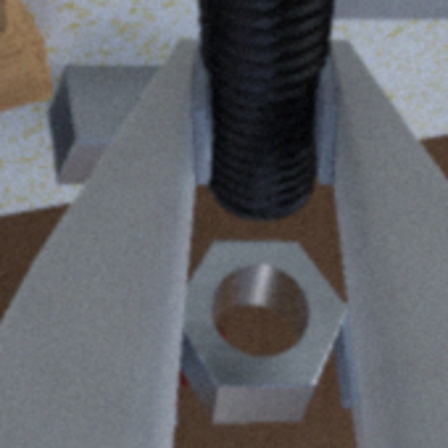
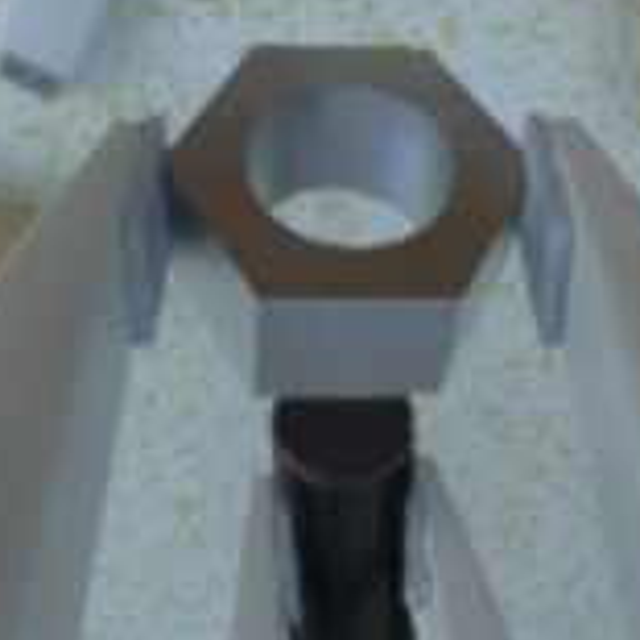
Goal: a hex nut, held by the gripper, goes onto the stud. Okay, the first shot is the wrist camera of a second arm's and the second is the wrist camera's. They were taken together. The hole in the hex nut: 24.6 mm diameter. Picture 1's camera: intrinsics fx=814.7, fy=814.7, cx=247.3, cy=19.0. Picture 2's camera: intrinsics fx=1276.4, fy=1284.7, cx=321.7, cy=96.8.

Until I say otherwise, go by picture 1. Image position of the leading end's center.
(260,308)

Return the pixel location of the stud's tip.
(260,176)

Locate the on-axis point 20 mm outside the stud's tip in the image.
(259,229)

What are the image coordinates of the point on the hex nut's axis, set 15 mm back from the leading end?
(254,337)

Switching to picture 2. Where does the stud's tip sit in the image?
(342,416)

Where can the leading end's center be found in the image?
(337,264)

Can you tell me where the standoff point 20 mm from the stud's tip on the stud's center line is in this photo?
(341,348)

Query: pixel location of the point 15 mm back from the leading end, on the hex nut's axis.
(346,190)

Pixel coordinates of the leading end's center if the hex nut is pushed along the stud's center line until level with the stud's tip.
(340,445)

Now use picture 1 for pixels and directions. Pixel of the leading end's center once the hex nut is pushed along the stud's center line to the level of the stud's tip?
(265,196)

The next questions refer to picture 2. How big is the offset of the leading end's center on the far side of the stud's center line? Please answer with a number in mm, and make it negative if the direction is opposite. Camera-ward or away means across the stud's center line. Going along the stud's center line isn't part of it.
-5

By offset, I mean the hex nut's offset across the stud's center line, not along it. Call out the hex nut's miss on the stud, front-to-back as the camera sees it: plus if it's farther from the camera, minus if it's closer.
-5 mm

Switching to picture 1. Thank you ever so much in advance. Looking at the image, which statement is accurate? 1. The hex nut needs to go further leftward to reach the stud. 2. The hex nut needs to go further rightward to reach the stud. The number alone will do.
1
